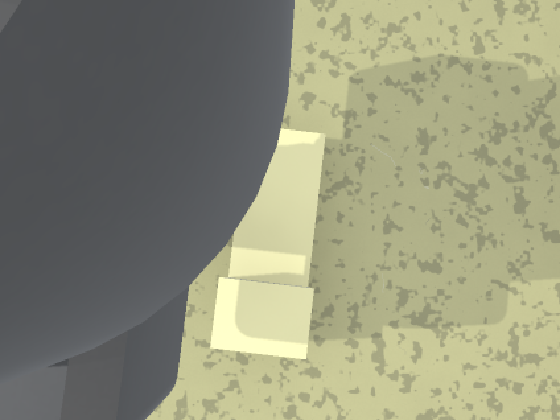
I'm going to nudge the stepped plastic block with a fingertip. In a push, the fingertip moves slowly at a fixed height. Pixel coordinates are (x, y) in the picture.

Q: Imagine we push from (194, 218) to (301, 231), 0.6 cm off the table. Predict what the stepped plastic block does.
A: It slides, and turns clockwise by about 50° (seen from above).

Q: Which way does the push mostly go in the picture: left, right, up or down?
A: right
